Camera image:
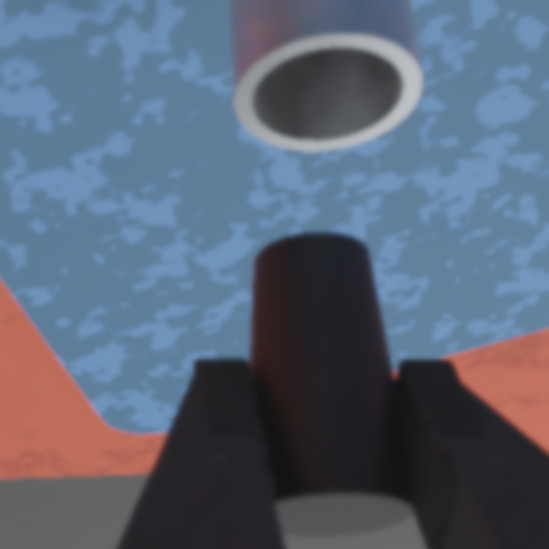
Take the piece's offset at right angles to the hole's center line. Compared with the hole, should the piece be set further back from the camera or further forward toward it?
Further forward

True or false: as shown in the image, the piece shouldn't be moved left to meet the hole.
True

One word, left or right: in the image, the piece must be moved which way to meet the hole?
right

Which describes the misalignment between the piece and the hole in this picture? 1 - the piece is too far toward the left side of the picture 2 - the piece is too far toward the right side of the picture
1
